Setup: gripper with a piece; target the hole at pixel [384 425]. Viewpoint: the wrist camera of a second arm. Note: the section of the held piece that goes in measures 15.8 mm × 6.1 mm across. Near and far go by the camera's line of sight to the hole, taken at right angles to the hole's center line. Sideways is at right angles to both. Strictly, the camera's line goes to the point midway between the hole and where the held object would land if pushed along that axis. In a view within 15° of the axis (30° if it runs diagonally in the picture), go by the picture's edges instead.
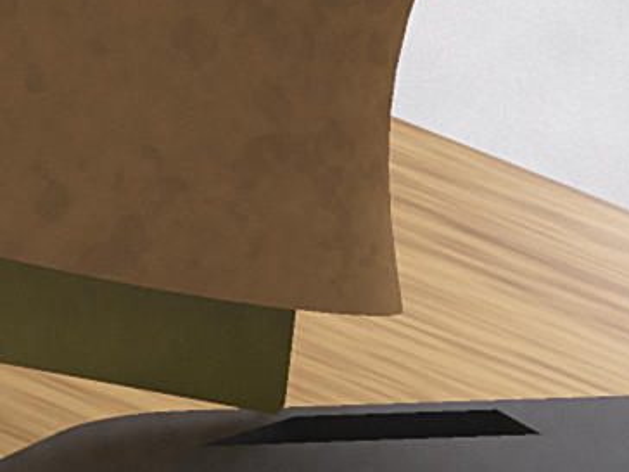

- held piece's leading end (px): (148, 377)
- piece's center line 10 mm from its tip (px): (164, 185)
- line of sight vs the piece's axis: 77 degrees
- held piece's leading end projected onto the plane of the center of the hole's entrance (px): (155, 419)

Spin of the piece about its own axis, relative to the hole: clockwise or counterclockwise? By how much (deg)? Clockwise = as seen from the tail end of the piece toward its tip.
0 degrees

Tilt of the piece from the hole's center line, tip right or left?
left

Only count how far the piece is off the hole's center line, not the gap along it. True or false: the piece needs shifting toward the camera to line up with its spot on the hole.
True

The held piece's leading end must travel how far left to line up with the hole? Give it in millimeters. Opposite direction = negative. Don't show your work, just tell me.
-11.1

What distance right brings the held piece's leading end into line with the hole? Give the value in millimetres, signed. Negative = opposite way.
11.1
